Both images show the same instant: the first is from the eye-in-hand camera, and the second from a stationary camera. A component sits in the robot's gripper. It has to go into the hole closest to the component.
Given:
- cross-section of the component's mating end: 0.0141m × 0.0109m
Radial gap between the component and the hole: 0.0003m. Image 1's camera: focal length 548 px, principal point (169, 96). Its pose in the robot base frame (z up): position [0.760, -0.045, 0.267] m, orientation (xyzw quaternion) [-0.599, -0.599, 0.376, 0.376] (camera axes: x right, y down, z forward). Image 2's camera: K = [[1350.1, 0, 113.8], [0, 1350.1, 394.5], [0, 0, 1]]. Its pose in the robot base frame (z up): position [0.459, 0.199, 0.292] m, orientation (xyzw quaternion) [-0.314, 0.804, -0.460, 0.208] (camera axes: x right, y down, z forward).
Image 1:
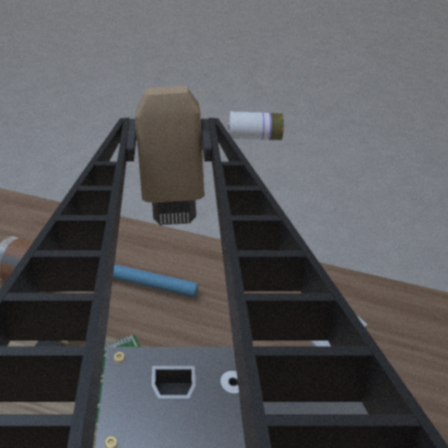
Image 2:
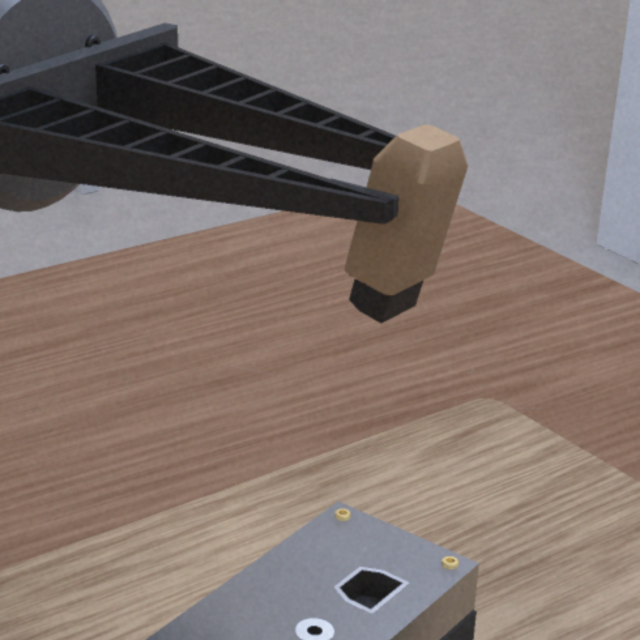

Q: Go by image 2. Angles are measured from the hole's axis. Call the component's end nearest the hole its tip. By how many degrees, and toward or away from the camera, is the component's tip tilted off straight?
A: 3 degrees, away from the camera.
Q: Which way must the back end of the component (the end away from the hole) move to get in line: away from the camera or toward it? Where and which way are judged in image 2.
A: Away from the camera
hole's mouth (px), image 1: (173, 381)
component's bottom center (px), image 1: (174, 216)
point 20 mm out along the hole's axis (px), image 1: (173, 346)
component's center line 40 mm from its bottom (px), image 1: (167, 97)
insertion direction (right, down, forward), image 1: [0.00, 0.90, 0.44]
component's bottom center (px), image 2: (379, 305)
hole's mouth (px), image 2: (368, 587)
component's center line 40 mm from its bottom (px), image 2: (425, 147)
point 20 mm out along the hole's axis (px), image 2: (372, 524)
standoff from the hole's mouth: 81.3 mm
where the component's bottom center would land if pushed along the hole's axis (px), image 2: (364, 585)
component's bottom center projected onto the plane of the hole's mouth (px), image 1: (173, 385)
